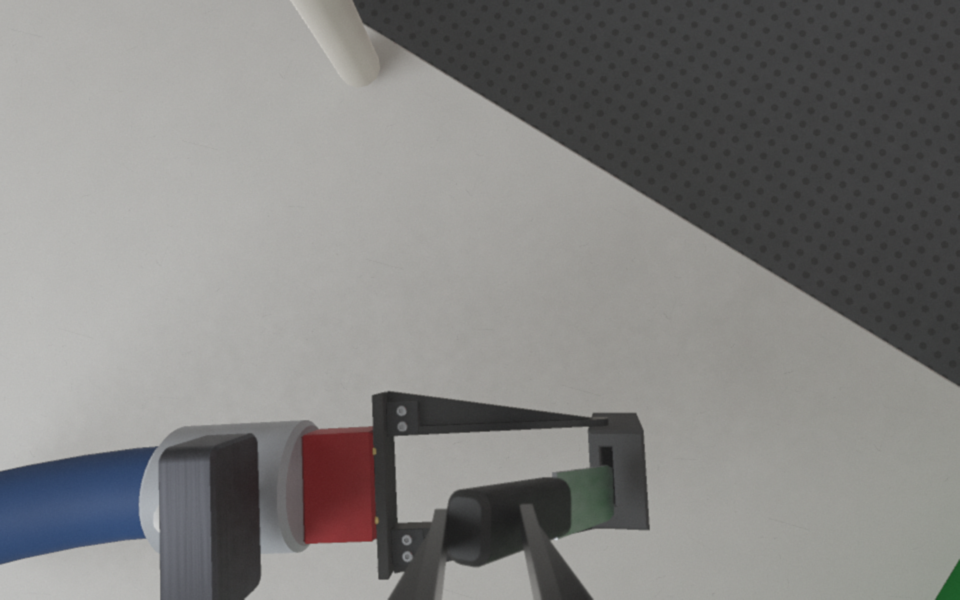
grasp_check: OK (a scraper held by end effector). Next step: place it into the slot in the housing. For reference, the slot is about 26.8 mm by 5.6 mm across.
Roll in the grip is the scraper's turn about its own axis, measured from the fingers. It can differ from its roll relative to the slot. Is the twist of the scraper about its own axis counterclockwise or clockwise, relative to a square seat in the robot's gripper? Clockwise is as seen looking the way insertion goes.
clockwise

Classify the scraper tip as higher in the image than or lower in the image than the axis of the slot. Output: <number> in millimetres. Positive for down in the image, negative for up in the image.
4.9

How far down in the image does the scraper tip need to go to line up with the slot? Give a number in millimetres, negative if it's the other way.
-4.9

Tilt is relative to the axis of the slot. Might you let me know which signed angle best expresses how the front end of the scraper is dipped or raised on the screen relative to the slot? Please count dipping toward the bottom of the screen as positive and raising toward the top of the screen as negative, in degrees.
+7°

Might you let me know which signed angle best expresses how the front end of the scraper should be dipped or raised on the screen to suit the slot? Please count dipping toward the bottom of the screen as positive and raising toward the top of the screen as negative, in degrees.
-7°

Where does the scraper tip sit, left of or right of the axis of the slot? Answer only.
right
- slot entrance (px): [608, 475]
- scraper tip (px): [612, 491]
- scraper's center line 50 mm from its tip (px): [568, 502]
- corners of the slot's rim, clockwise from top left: [600, 446], [612, 446], [615, 504], [603, 504]
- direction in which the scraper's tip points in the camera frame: [0.54, 0.20, 0.82]
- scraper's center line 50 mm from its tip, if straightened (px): [612, 524]
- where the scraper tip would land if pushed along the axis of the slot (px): [612, 486]
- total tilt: 21 degrees
